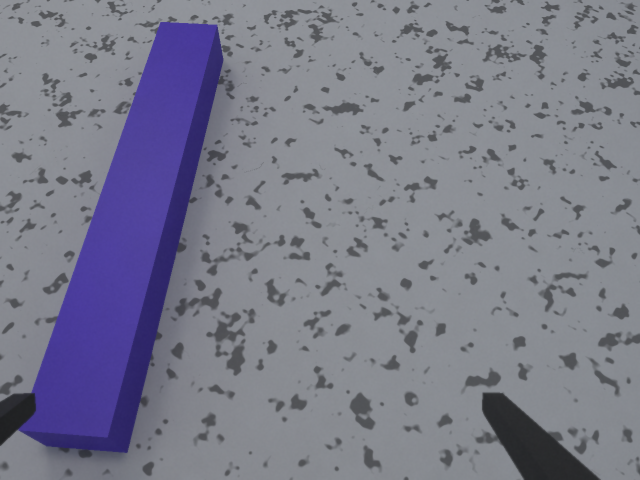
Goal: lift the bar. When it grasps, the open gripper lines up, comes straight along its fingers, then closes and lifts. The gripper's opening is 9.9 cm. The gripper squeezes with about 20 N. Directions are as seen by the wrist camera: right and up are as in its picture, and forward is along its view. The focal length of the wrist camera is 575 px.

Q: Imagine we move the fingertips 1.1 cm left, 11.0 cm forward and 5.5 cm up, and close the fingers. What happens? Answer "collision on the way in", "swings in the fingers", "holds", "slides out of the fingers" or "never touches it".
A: collision on the way in

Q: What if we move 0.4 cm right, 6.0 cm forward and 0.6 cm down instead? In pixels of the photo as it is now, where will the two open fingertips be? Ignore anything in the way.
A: (139, 368) and (442, 367)

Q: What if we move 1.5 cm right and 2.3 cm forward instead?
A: (135, 377) and (514, 376)

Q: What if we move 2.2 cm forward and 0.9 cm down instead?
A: (76, 412) and (458, 412)

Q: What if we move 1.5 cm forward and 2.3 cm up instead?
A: (65, 292) and (464, 291)

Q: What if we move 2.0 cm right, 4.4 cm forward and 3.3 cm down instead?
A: (176, 472) and (508, 471)
